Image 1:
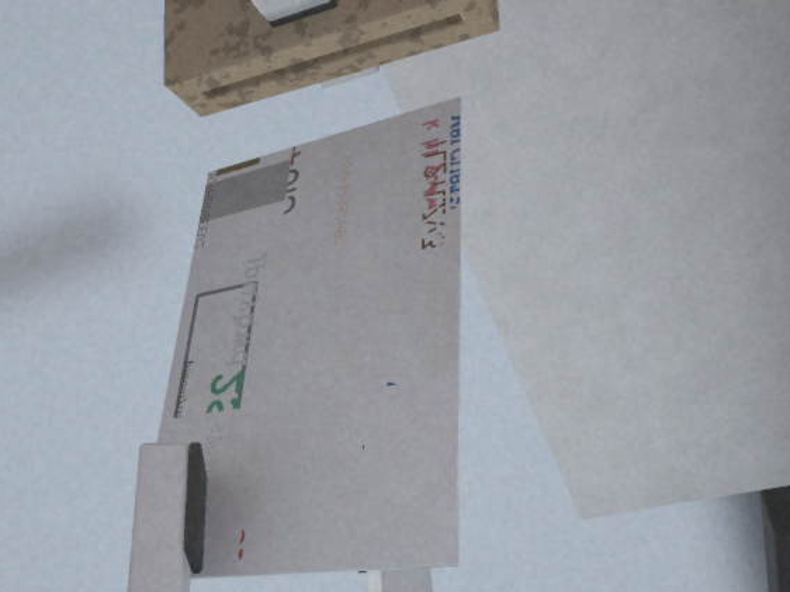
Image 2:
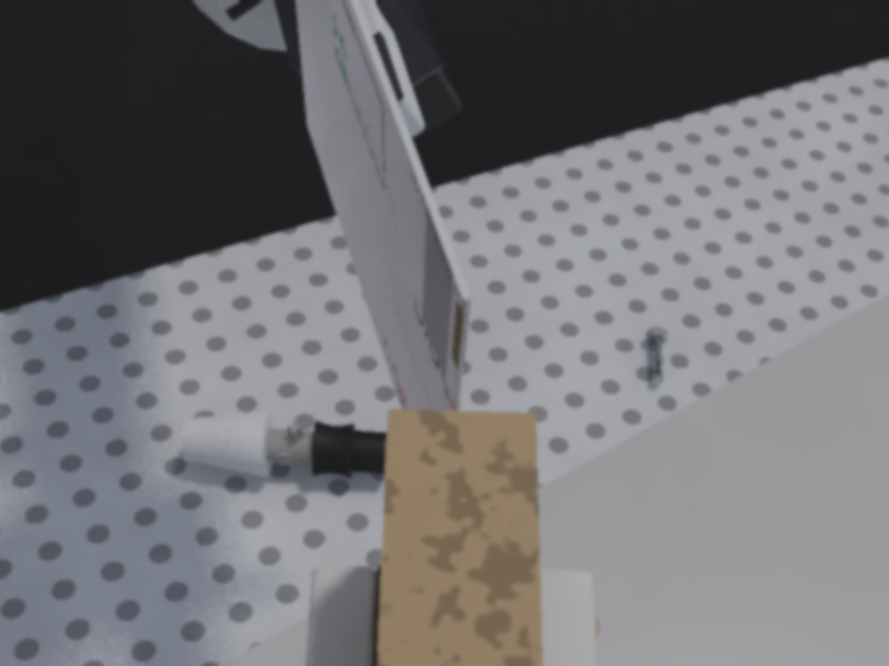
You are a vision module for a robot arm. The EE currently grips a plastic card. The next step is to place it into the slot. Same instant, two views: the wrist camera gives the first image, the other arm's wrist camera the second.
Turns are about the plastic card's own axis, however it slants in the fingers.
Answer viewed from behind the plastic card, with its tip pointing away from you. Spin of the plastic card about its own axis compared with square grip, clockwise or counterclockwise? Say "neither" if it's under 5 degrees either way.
Counterclockwise

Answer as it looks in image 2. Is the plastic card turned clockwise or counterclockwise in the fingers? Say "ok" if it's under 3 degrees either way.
Clockwise

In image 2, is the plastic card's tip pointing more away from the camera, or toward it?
Toward

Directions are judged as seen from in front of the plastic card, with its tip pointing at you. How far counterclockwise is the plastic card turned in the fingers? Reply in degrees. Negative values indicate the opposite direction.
-30

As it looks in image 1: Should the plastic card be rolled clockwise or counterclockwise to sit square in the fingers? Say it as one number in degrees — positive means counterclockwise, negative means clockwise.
-30
